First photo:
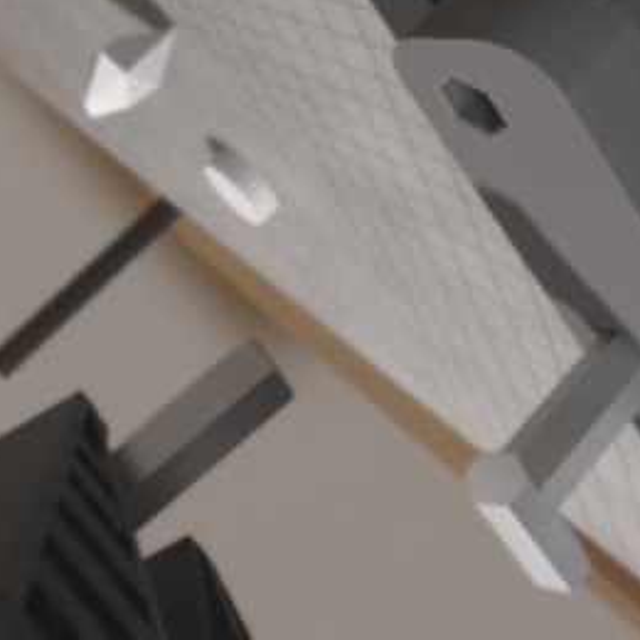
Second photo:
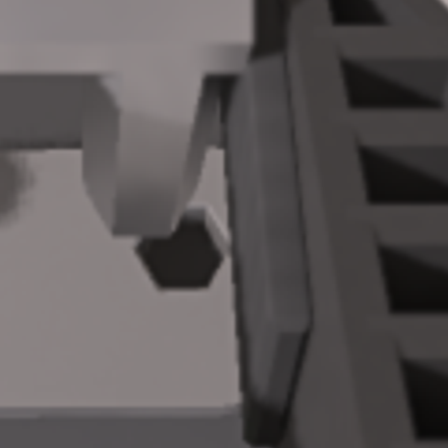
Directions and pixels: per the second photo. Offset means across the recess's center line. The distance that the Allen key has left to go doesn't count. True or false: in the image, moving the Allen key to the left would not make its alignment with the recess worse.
False
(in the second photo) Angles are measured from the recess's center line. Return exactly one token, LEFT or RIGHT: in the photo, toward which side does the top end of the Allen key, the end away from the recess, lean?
RIGHT
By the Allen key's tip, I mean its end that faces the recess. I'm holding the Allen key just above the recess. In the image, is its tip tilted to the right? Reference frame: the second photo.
No
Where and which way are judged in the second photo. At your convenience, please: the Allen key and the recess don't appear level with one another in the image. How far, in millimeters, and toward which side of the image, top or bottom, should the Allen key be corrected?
Toward the top, 2.8 mm
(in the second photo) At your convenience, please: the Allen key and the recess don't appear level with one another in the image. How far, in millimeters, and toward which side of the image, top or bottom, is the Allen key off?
Toward the bottom, 2.8 mm
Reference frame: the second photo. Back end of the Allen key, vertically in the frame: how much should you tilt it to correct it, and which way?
4°, down
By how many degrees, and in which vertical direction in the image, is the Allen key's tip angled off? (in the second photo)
4° down
